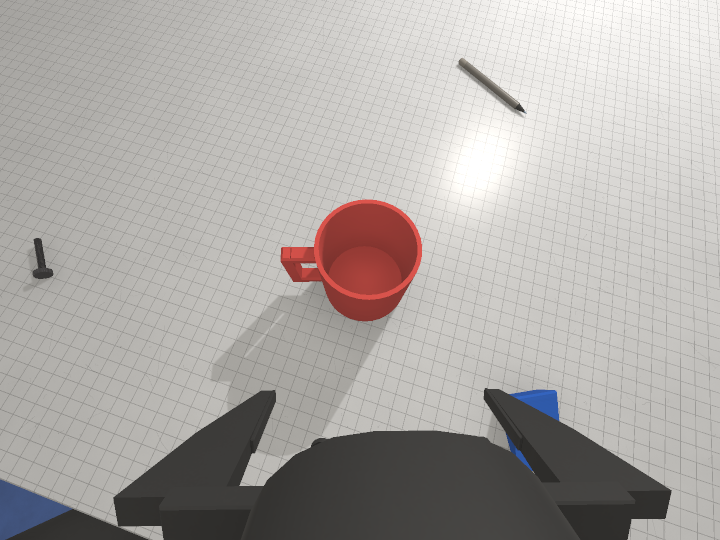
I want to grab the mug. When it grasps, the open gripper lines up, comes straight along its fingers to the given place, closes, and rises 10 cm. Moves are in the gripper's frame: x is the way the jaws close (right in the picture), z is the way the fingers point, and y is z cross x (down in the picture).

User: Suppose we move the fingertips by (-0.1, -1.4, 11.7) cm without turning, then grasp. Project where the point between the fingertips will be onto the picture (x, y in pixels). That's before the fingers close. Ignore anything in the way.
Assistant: (366, 285)

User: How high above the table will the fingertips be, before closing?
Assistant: 8.4 cm

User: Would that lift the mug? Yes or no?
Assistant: No
